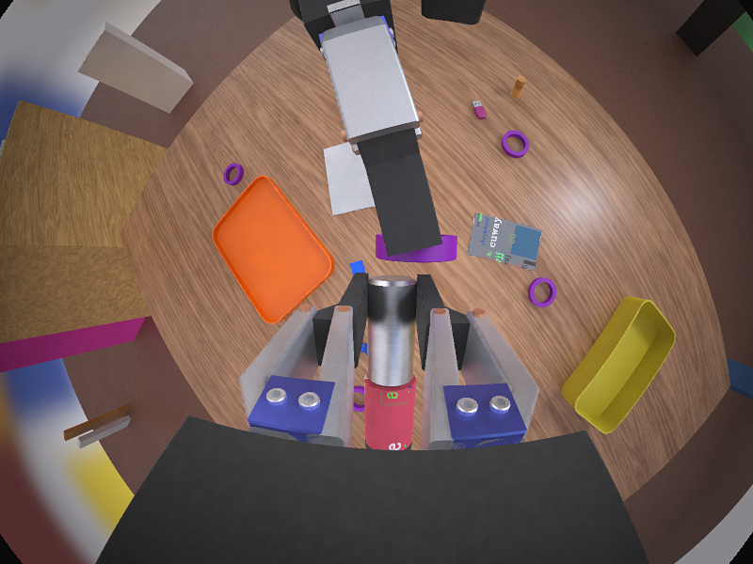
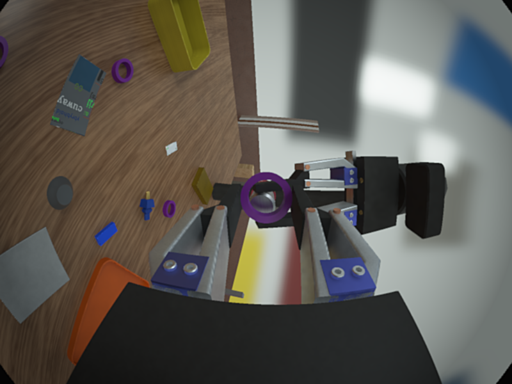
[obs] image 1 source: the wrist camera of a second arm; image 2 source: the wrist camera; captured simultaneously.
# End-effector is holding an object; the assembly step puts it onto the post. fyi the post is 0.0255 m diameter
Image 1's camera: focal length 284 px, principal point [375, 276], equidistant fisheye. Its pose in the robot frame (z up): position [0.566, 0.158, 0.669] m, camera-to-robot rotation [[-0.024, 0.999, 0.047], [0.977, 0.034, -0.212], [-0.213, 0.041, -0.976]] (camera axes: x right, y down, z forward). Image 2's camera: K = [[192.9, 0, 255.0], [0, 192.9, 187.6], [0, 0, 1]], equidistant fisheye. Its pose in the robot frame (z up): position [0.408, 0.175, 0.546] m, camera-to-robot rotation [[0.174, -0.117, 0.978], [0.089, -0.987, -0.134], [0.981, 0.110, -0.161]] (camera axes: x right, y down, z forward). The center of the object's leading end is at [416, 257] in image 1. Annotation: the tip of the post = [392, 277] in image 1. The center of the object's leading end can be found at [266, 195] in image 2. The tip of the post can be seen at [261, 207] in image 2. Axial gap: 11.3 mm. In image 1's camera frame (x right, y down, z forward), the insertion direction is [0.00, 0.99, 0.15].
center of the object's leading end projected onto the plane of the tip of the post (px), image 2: [266, 193]
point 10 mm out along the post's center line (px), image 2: [260, 209]

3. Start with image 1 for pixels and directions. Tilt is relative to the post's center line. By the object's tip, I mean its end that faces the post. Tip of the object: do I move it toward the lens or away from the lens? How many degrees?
Toward the lens, 2°

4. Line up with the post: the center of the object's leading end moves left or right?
left

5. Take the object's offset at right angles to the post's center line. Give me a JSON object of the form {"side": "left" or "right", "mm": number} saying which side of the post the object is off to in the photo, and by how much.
{"side": "right", "mm": 11.8}

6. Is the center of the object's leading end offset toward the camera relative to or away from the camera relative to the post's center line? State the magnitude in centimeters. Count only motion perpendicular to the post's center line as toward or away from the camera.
toward, 0.49 cm
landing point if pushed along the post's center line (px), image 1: [415, 279]
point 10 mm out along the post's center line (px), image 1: [392, 258]
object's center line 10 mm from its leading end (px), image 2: [266, 198]
